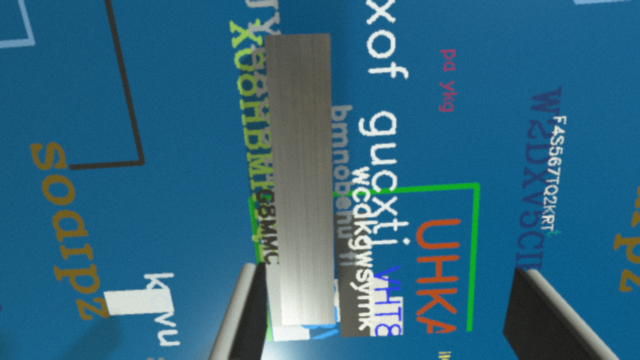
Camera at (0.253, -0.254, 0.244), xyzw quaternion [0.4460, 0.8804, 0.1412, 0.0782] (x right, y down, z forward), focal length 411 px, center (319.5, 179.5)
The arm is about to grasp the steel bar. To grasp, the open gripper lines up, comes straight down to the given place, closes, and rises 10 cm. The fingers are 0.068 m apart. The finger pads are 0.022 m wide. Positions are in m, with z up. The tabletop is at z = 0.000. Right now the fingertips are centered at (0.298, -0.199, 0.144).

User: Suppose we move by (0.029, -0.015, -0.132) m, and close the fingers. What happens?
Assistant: It's held firmly, and lifts cleanly.
